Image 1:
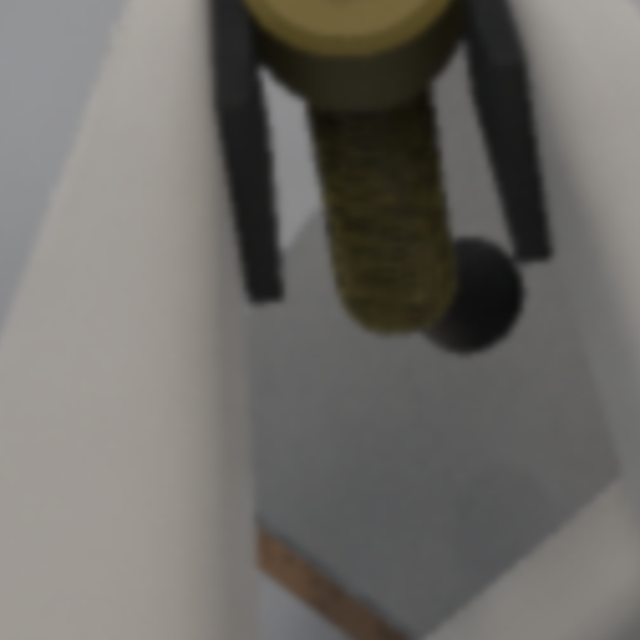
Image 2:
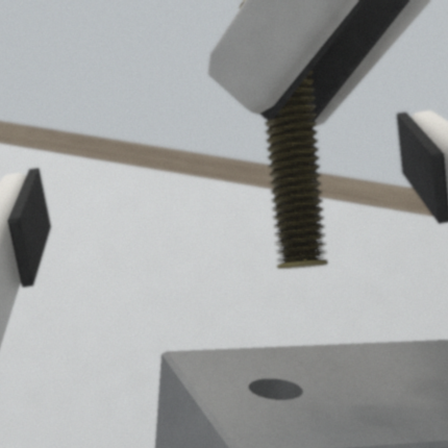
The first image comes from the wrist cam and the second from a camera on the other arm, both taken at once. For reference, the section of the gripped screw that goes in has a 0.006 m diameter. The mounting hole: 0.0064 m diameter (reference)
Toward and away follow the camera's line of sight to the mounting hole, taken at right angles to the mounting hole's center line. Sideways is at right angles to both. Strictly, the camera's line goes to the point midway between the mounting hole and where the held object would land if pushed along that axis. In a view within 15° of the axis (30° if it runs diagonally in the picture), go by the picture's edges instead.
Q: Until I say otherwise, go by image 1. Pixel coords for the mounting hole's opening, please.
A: [466, 295]
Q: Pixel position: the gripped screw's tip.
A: [396, 285]
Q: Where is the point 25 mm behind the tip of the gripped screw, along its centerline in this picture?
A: [357, 19]
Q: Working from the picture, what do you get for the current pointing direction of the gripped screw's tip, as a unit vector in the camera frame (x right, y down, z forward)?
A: [0.06, 0.44, 0.89]
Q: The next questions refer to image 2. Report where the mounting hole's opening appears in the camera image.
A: [275, 389]
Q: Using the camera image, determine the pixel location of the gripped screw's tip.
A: [302, 266]
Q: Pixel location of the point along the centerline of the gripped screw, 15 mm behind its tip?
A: [291, 132]
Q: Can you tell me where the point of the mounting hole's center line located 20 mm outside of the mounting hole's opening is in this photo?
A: [292, 221]
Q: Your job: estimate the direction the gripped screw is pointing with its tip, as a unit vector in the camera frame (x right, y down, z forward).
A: [0.08, 1.00, -0.03]
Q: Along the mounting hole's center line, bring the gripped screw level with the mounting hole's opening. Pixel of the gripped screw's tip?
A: [289, 392]
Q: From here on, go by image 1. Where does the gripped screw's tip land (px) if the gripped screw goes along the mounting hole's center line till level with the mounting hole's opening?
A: [471, 327]
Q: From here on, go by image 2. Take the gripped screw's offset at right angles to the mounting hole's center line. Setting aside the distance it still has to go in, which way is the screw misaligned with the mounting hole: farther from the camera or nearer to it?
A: Nearer
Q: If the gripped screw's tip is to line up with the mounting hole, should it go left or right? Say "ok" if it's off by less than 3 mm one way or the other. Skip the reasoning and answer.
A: ok
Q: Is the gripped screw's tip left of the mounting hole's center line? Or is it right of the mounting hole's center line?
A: Right
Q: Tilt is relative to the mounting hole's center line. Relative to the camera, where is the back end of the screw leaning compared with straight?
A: Away from the camera
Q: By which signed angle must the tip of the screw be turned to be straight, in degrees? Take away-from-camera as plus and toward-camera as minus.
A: +19.1°
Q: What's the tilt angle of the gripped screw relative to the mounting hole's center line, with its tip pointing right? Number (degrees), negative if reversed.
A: 10.6
